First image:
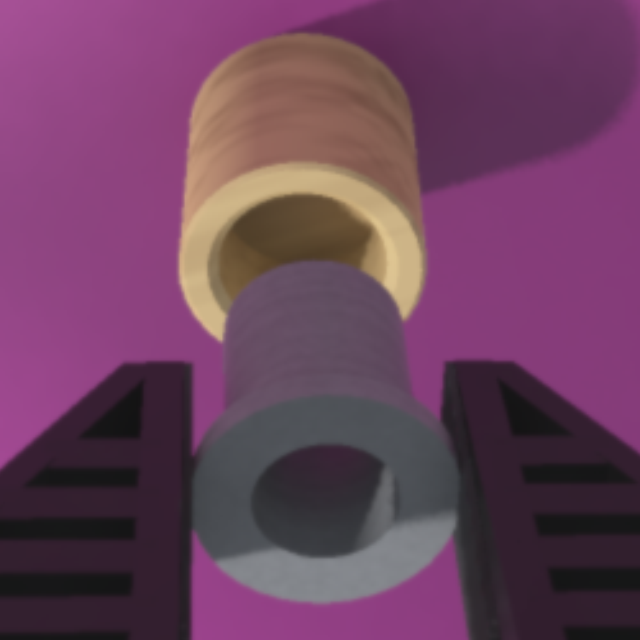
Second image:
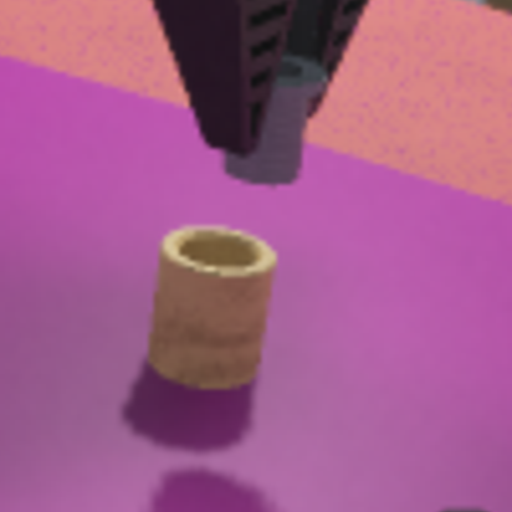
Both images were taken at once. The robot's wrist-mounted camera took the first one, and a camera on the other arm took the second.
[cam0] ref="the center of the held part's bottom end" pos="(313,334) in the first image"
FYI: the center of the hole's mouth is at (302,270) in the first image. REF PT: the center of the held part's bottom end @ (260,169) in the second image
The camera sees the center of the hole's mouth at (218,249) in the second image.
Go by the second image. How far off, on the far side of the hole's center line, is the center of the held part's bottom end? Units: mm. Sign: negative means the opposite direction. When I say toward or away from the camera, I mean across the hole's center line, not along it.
-2.8

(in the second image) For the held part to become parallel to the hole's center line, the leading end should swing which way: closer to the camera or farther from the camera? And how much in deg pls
Closer, 2°

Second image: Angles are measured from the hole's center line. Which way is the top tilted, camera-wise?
Toward the camera.

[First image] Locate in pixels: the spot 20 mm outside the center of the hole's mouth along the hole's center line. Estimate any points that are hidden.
(304,438)

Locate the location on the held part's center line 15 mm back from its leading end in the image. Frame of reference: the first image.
(324,480)

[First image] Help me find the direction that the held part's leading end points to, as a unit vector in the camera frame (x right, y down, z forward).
[-0.05, -0.51, 0.86]

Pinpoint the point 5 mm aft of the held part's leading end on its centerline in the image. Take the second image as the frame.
(264,140)

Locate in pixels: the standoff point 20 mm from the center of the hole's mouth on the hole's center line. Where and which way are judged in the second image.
(234,134)

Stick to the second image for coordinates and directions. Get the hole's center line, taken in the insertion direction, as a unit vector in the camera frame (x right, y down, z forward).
[-0.08, 0.89, 0.46]

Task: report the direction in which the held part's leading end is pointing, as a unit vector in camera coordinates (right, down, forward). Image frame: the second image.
[-0.05, 0.87, 0.48]

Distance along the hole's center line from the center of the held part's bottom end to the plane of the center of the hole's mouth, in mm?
15.7 mm

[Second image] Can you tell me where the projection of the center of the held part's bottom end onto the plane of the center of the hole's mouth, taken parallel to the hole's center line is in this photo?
(247,260)

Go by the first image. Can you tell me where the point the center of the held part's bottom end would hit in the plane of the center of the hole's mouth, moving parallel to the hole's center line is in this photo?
(311,209)

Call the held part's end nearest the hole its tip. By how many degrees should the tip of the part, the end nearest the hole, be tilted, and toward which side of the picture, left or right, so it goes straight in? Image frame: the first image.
2° to the right

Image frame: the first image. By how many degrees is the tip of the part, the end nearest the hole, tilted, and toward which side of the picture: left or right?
2° to the left

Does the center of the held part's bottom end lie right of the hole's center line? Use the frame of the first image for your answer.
Yes

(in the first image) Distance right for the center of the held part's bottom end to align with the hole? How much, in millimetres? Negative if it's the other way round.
-0.7
